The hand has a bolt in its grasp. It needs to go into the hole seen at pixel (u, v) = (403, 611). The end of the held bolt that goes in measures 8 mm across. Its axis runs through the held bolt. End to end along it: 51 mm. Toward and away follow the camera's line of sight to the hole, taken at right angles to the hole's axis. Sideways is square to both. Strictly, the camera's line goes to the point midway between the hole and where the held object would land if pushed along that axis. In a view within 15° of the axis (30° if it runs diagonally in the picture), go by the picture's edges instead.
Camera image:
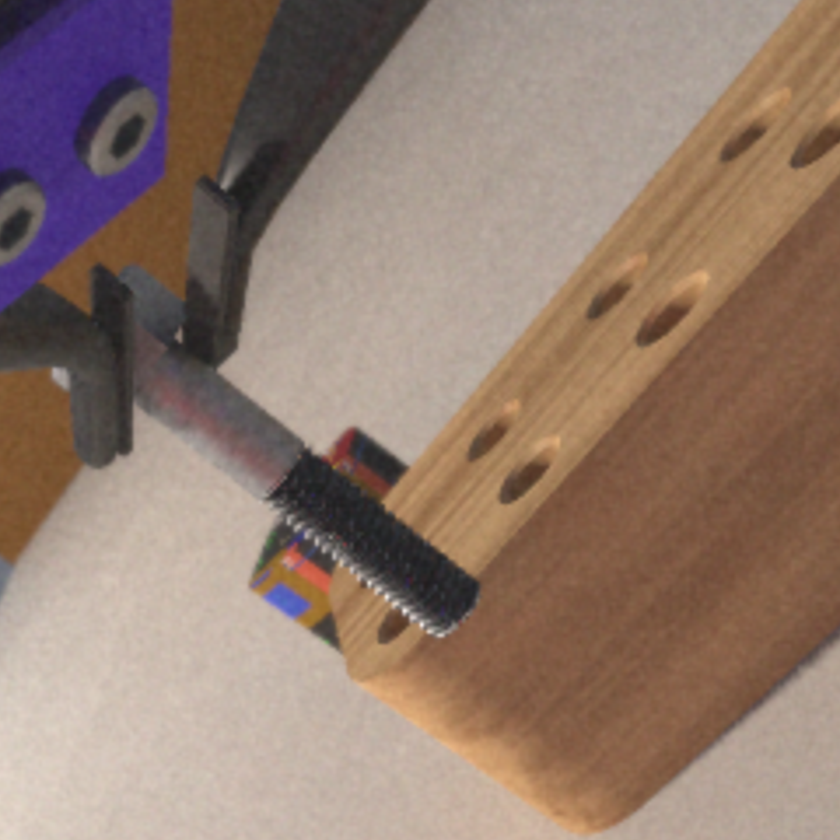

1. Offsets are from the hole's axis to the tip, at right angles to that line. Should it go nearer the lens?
No

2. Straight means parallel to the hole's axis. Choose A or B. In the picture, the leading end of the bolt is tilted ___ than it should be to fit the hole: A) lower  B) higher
A

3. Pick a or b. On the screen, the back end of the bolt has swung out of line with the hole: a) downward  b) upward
b

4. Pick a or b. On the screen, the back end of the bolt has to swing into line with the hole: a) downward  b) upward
a
